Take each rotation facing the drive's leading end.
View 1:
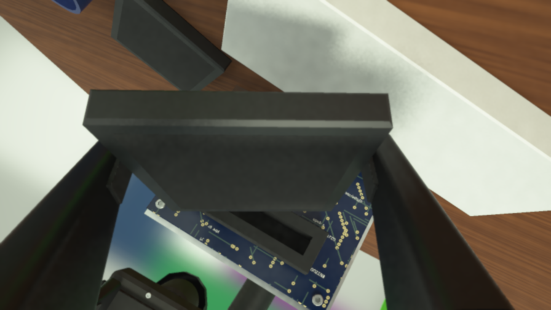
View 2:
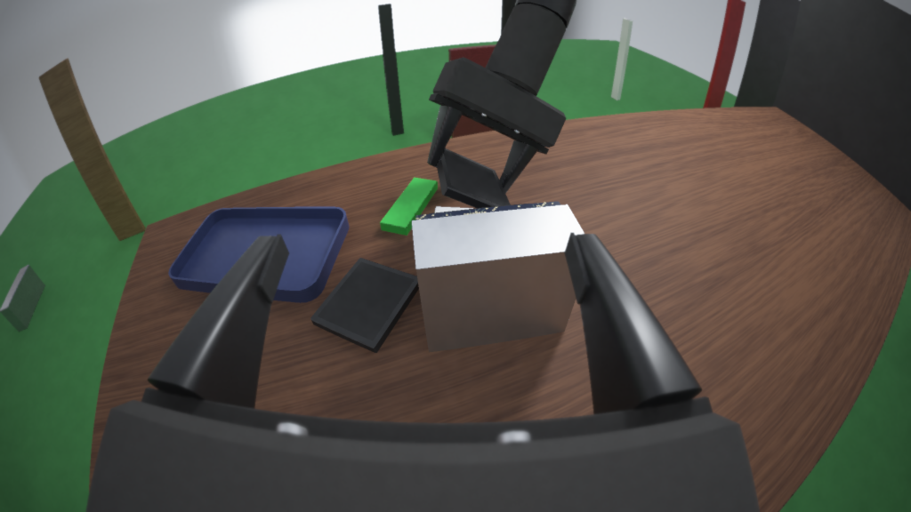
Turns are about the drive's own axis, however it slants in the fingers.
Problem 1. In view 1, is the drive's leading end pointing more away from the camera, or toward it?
Away
